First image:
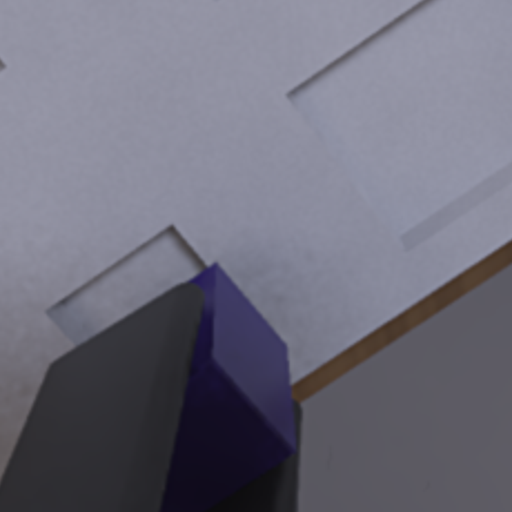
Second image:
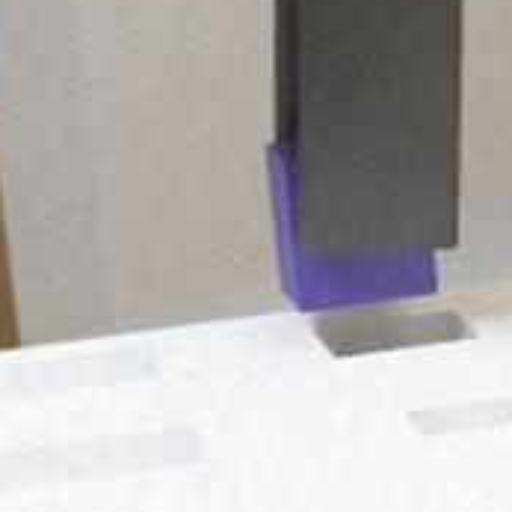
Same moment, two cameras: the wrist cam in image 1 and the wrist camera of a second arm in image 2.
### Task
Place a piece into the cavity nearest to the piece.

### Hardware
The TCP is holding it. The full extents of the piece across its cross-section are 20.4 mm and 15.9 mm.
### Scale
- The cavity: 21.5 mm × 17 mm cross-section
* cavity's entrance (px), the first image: (146,312)
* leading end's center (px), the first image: (189,344)
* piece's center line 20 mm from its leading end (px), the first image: (182,444)
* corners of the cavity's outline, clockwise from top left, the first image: (43,311), (172,223), (247,312), (122,396)
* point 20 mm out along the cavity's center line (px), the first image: (130,401)
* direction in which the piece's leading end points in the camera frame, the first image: [-0.11, -0.29, 0.95]
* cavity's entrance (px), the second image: (395,334)
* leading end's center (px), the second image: (358,292)
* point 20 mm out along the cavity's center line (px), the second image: (383,199)
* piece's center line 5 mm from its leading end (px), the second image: (355,259)
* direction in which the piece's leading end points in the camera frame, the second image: [0.09, 0.96, 0.25]
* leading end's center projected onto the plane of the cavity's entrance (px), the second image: (362,330)
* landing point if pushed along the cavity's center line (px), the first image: (191,322)
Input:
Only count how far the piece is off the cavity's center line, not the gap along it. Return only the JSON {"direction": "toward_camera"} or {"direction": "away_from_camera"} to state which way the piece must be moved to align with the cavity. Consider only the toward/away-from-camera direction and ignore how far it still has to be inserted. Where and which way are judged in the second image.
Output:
{"direction": "toward_camera"}
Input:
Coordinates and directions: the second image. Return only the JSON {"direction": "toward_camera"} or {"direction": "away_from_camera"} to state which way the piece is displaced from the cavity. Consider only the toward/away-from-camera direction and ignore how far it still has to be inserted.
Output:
{"direction": "away_from_camera"}
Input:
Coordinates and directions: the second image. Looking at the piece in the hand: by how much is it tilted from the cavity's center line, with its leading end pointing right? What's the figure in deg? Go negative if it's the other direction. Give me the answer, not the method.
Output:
0
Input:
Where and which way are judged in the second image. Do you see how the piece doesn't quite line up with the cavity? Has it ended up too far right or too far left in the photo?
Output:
It's ended up too far left.
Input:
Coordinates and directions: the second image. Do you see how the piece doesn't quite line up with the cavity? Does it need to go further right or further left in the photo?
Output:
It needs to go further right.
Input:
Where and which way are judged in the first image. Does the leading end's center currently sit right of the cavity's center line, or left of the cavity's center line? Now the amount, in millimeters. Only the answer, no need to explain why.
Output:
right, 6.3 mm
